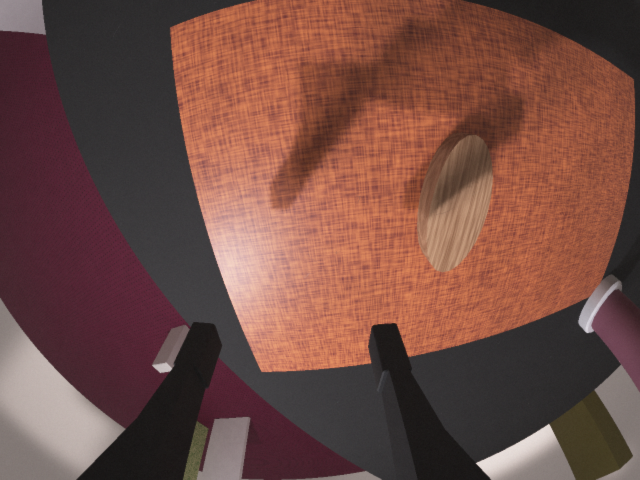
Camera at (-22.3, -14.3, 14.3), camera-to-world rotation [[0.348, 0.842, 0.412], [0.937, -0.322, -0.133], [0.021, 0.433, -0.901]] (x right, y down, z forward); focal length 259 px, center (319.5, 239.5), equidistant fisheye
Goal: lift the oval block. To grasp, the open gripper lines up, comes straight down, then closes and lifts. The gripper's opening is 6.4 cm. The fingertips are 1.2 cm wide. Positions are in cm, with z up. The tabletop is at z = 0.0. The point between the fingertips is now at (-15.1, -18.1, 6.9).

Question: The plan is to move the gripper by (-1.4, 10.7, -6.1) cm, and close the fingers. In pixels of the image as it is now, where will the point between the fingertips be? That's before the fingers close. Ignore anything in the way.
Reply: (458, 185)

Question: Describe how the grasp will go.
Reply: It's held firmly, and lifts cleanly.

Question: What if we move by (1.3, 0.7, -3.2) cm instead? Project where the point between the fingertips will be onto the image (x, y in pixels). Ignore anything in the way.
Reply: (318, 307)

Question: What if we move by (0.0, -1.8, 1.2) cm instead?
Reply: (249, 367)

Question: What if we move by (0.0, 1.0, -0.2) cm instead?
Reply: (314, 330)

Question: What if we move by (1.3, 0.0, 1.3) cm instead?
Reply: (304, 379)
